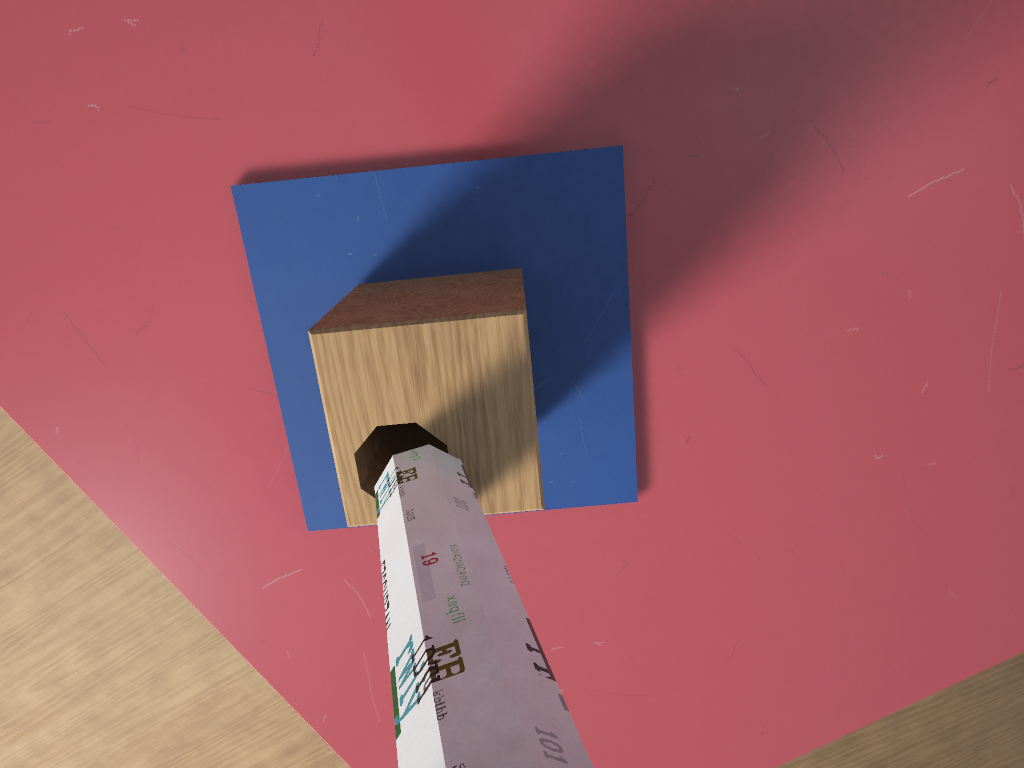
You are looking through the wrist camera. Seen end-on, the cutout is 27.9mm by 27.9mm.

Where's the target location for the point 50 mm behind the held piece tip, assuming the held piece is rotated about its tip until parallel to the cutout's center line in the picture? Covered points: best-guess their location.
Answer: [397, 592]
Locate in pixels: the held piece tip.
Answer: [423, 489]
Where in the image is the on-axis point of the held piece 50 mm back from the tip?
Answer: [444, 575]
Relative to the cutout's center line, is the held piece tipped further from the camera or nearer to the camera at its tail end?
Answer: nearer
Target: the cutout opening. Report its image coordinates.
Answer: [403, 467]
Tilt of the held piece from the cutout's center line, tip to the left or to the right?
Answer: left
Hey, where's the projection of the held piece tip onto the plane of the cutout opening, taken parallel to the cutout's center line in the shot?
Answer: [424, 484]
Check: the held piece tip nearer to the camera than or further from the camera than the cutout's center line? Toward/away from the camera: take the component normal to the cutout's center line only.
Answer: further
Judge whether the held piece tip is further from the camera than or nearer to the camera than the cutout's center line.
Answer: further
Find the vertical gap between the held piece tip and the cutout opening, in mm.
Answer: 3.3 mm
